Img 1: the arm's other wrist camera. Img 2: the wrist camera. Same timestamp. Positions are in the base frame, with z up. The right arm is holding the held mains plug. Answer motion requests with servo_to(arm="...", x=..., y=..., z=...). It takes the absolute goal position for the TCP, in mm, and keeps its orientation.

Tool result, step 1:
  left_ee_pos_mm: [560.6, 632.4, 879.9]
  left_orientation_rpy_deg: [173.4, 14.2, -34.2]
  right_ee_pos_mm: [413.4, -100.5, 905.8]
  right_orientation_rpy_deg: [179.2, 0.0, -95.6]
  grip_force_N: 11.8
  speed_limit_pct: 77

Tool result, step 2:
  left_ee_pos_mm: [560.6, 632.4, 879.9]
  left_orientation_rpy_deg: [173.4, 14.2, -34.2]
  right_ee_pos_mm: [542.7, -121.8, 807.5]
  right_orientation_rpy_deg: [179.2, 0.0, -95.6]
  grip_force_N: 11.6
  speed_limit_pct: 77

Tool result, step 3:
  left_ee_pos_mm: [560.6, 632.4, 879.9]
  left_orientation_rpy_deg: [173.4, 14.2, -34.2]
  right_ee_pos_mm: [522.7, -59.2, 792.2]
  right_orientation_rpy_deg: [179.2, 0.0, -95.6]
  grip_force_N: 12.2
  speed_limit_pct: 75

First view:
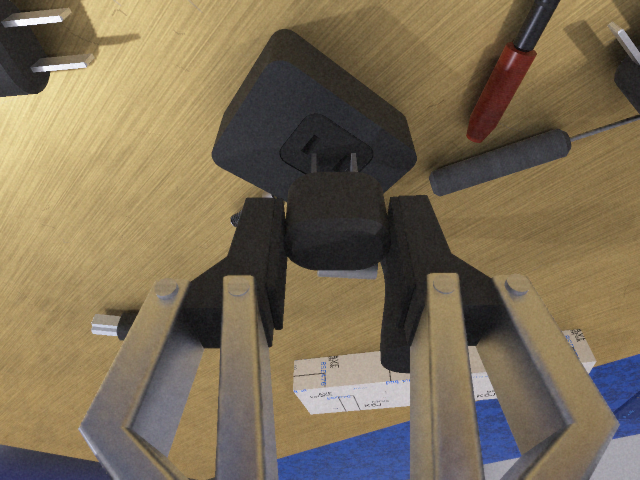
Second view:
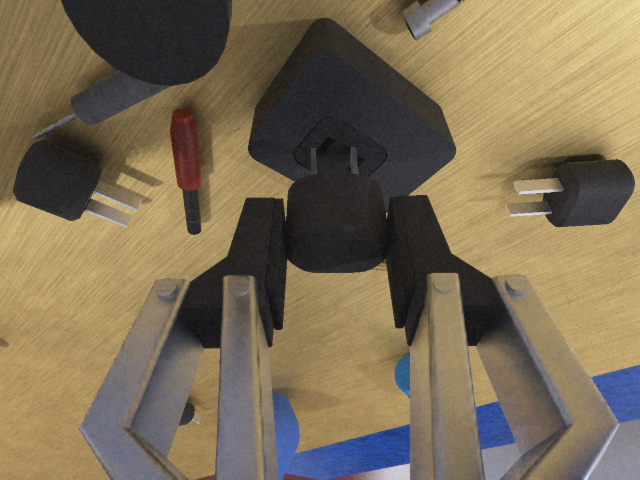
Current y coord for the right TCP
-59.2

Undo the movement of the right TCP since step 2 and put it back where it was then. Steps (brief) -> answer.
Now at [522.7, -59.2, 792.2]
Move by [20.0, -62.6, 15.3]
x: 522.7 + 20.0 = 542.7
y: -59.2 - 62.6 = -121.8
z: 792.2 + 15.3 = 807.5
Answer: servo_to(arm="right", x=542.7, y=-121.8, z=807.5)

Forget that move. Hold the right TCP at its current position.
servo_to(arm="right", x=522.7, y=-59.2, z=792.2)
